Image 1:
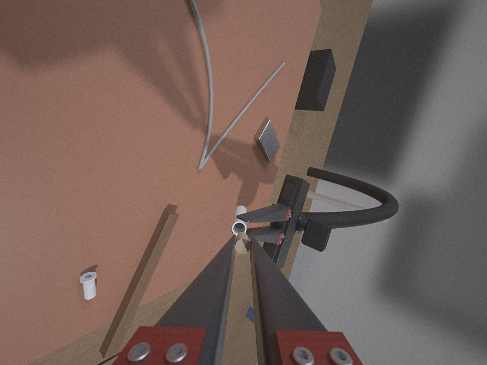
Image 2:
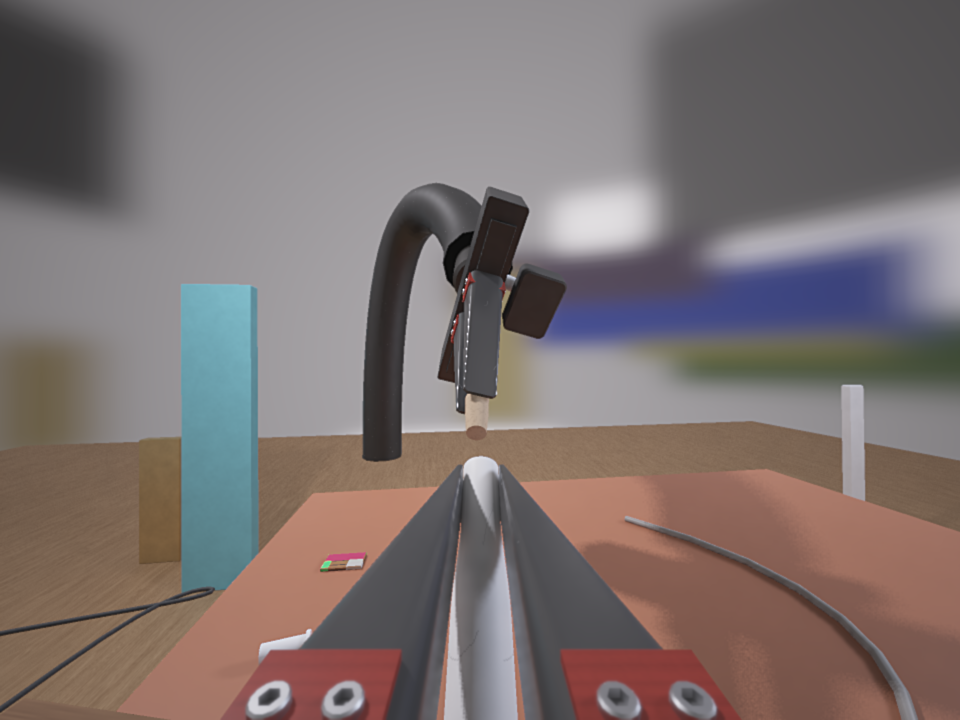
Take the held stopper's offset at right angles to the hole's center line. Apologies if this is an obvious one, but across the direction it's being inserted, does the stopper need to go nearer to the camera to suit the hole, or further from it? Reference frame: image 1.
nearer

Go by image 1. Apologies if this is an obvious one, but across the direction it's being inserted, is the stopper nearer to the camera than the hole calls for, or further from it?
further

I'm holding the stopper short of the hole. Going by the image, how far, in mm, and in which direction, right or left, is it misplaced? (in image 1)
3 mm, right

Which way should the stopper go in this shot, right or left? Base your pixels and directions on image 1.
It should go left.
